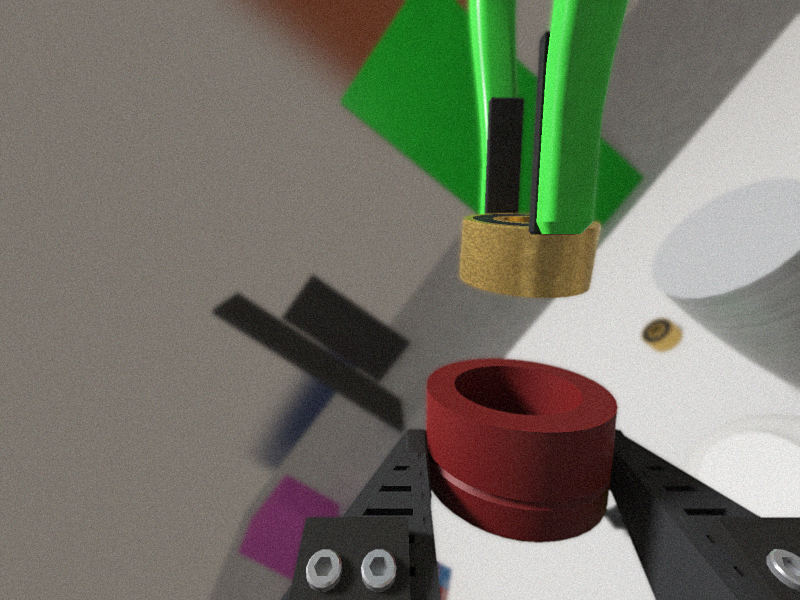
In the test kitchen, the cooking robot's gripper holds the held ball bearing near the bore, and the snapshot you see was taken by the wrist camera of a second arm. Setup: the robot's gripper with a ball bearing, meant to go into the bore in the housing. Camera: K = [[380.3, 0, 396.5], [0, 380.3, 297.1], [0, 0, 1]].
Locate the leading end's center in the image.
x=521, y=278

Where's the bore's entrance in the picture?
x=515, y=386

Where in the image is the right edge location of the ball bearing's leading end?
x=589, y=284

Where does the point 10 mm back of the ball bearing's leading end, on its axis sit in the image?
x=527, y=233

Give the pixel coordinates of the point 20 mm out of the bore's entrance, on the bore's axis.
x=520, y=302

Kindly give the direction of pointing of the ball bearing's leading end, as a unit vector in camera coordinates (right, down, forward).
[-0.01, 0.95, 0.31]

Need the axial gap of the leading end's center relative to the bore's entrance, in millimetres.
25 mm

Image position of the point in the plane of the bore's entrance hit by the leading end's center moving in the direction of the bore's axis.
x=515, y=386

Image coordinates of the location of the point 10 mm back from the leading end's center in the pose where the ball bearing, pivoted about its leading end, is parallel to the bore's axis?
x=524, y=233

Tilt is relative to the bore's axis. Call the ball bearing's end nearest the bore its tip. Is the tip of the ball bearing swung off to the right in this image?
No.

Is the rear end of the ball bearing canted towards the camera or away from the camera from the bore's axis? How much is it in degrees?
towards, 8°

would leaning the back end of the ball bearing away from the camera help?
yes
